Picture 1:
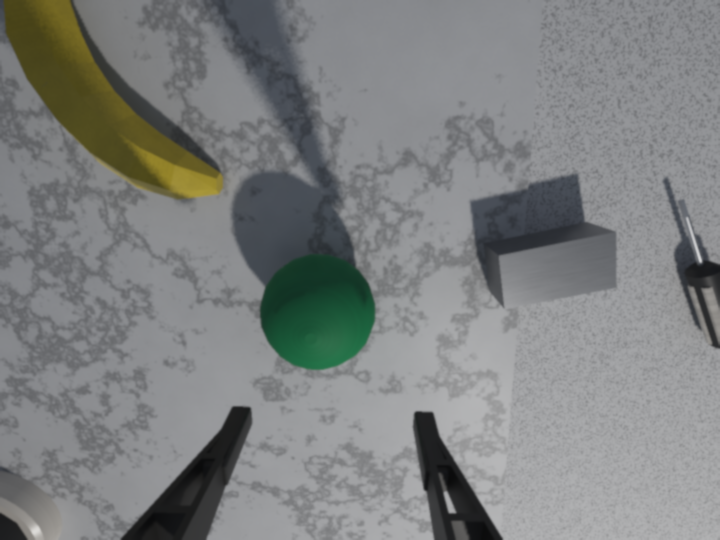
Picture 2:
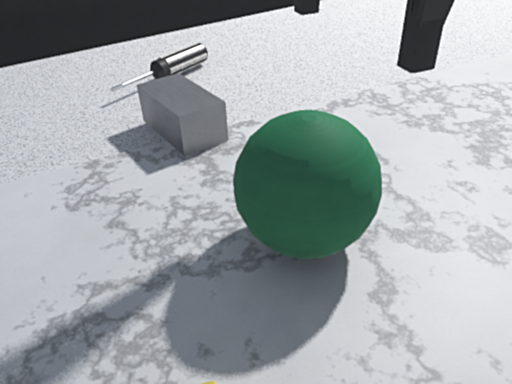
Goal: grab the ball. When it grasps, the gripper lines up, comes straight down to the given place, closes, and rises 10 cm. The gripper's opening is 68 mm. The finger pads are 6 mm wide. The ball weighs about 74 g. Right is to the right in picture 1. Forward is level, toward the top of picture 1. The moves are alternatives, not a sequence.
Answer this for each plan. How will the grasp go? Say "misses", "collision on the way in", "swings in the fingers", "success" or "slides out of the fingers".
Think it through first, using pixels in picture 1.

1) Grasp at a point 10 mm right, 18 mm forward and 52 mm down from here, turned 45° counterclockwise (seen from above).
Open fingertips: (313, 359) and (404, 282)
Their height above the table: 34 mm
Way in: a finger hits the ball at (303, 367).
Answer: collision on the way in

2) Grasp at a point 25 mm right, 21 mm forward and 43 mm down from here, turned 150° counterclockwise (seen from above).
Open fingertips: (330, 293) and (441, 356)
Their height above the table: 43 mm
Way in: a finger hits the ball at (321, 310).
Answer: collision on the way in

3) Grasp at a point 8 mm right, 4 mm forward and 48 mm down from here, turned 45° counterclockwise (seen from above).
Open fingertips: (310, 386) and (401, 310)
Their height above the table: 38 mm
Way in: clear.
The fingers overlap it by 12 mm from their tips.
They meet a corner or a slope.
That's too steep for friction to hold.
Answer: slides out of the fingers
